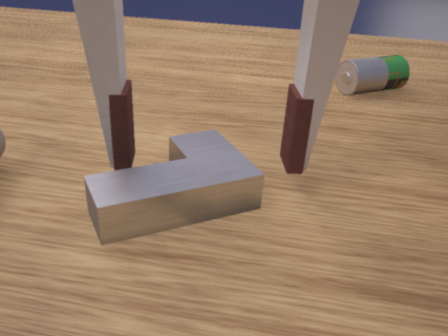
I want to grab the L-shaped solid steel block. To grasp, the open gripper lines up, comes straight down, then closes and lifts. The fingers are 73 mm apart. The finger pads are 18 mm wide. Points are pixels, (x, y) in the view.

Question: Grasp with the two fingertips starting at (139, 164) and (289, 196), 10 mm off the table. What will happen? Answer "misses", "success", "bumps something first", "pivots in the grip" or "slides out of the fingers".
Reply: success
